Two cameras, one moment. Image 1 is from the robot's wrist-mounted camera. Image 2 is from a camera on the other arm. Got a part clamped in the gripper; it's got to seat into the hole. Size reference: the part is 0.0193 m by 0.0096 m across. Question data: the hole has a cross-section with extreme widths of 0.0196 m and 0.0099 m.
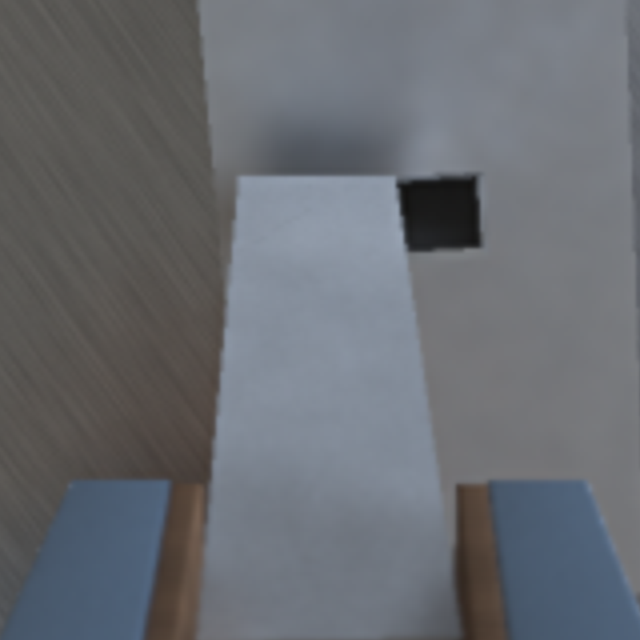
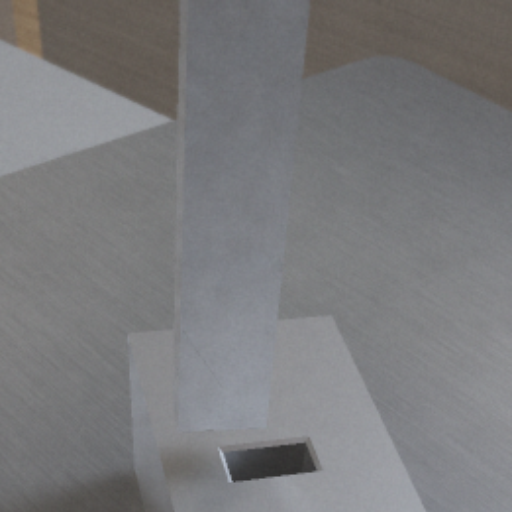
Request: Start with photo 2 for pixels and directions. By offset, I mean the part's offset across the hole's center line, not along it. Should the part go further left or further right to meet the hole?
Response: right

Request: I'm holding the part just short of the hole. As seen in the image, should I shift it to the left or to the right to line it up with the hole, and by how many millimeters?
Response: To the right, 11.8 mm

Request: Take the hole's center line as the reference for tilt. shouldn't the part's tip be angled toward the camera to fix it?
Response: no

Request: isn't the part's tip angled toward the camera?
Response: yes

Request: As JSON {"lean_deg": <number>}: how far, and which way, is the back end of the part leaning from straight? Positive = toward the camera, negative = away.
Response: {"lean_deg": -2}

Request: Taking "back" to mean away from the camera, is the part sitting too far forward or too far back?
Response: too far back

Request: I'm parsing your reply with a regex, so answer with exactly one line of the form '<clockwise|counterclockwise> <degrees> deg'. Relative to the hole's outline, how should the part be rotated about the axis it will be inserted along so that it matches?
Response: counterclockwise 4 deg

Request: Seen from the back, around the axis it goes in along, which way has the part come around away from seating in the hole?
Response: Clockwise
